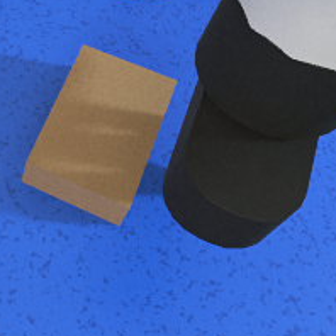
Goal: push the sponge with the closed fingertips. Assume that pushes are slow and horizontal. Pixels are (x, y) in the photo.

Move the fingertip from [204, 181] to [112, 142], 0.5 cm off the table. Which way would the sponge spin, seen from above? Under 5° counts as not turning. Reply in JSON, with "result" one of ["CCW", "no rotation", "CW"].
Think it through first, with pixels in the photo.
In the photo, it goes mostly left.
The center of mass is at [100, 130]. Projected to the push's height, it's at [97, 136].
The push's line passes through the center of mass.
Pushing left, through the center of mass, slides it with almost no turn.
Answer: {"result": "no rotation"}
